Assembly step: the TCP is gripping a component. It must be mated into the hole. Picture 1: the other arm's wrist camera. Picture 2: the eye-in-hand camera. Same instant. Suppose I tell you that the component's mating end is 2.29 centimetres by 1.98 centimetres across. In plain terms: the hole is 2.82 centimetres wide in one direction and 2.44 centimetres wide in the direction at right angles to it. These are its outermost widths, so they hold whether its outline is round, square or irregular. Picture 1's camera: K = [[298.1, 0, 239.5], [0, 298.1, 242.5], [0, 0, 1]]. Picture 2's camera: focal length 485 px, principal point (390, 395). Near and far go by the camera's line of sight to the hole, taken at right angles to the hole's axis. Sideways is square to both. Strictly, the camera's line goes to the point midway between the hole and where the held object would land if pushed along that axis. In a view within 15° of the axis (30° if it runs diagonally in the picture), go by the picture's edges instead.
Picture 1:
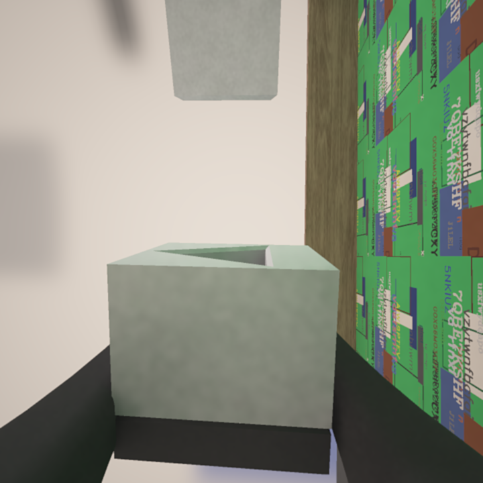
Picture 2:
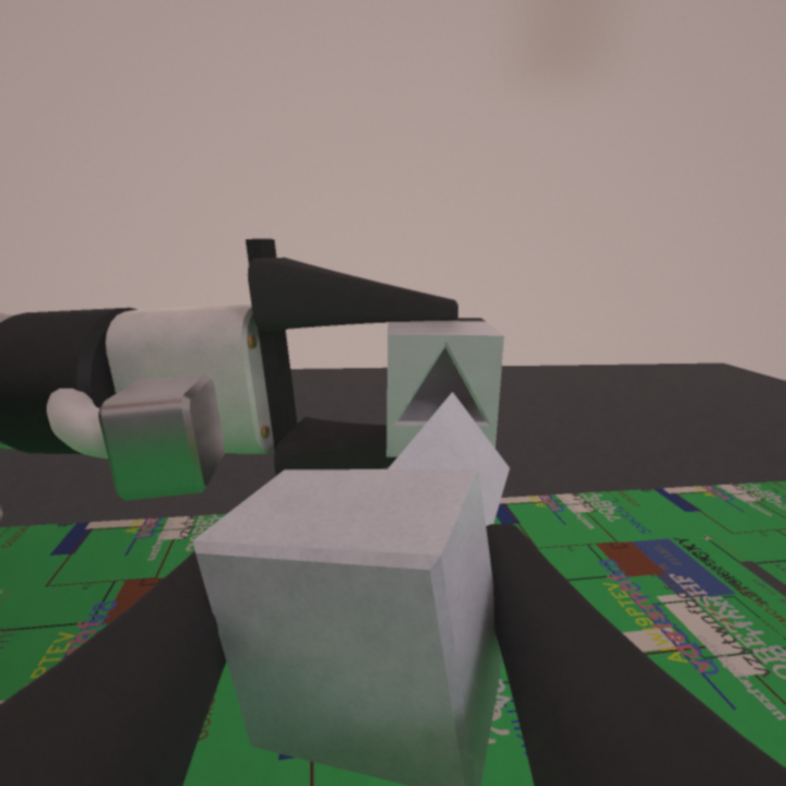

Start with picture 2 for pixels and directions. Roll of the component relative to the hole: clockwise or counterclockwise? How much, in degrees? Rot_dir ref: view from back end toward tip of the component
10.4° counterclockwise
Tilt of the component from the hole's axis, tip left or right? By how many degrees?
18.7° right
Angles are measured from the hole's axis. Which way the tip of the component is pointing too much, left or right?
It points too much to the right.
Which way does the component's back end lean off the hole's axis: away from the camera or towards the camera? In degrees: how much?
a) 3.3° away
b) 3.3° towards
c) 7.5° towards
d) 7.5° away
c
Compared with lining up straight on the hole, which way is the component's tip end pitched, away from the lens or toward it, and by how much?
Away from the lens, 7.5°
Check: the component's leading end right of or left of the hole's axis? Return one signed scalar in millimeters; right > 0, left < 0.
0.3
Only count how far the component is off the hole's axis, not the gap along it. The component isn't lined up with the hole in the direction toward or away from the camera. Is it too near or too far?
Too far
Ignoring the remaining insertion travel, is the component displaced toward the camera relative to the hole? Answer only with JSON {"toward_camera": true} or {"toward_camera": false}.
{"toward_camera": false}
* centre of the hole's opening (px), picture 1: (230, 252)
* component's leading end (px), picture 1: (236, 99)
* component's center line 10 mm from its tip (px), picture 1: (235, 45)
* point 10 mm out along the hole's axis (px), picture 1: (231, 208)
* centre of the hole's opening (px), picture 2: (443, 398)
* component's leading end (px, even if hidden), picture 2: (460, 442)
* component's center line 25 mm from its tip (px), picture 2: (434, 487)
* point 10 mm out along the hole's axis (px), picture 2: (446, 408)
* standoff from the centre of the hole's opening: 33.6 mm
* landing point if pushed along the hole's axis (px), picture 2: (445, 400)
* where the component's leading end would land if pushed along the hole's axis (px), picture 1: (234, 252)
